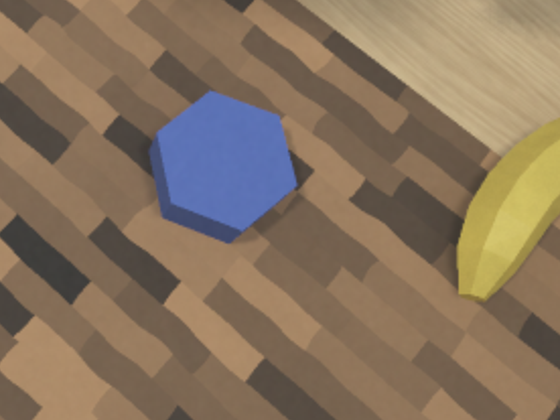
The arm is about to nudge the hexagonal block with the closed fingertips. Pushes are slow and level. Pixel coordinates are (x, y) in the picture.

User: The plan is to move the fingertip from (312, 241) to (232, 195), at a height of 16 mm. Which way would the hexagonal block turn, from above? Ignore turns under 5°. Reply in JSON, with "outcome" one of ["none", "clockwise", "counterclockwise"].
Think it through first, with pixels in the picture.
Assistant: In the picture, it goes mostly left.
The center of mass is at (219, 167).
The push's line passes below the center of mass.
Pushing left, below the center of mass, turns it clockwise.
Answer: {"outcome": "clockwise"}
